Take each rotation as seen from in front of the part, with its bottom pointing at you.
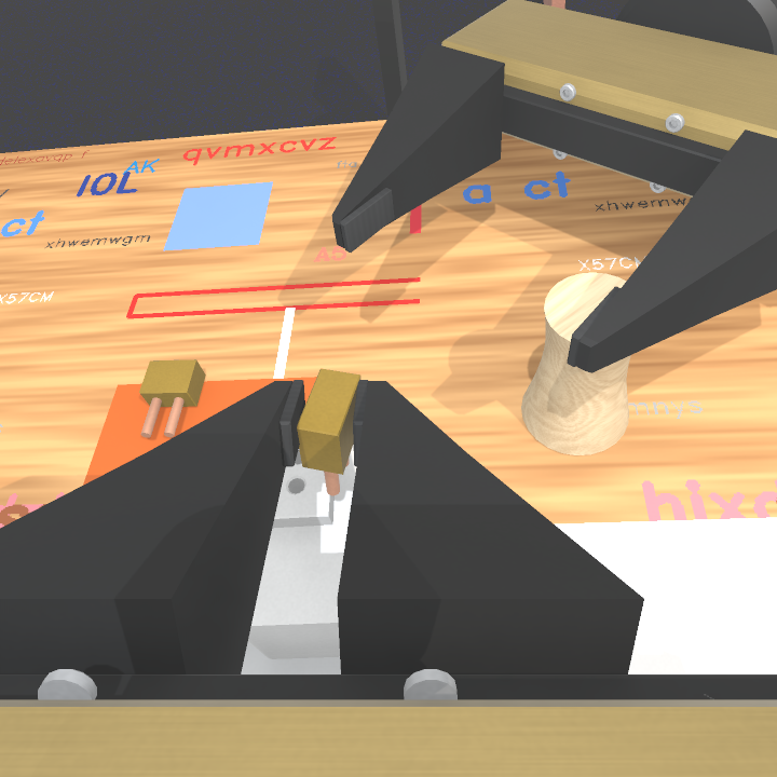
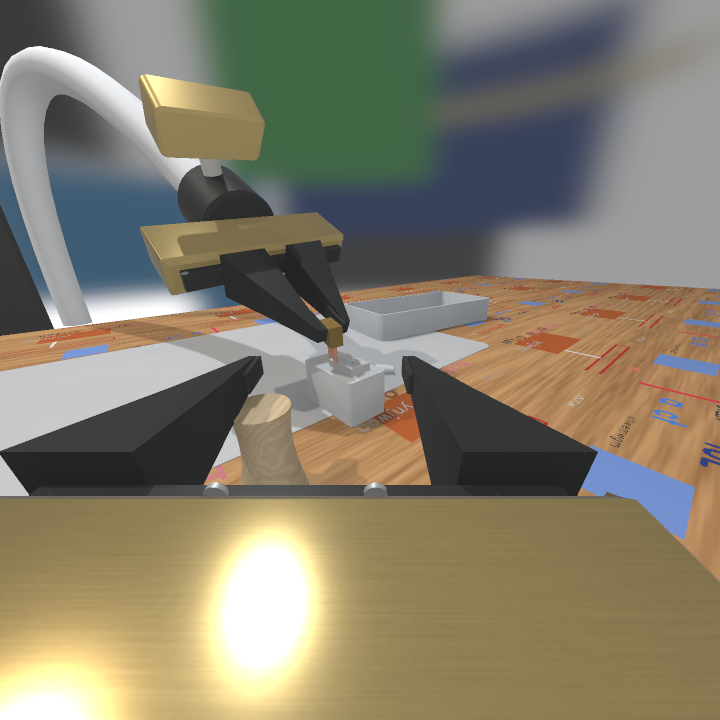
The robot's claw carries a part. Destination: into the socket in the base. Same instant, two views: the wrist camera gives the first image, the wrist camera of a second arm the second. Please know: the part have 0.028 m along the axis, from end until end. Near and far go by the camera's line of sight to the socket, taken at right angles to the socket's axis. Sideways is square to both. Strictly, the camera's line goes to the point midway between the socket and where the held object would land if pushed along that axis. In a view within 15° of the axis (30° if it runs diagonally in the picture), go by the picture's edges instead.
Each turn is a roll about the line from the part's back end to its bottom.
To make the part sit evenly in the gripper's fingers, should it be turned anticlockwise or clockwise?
Clockwise

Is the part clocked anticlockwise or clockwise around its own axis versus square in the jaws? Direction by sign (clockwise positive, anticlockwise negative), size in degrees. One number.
-12.5
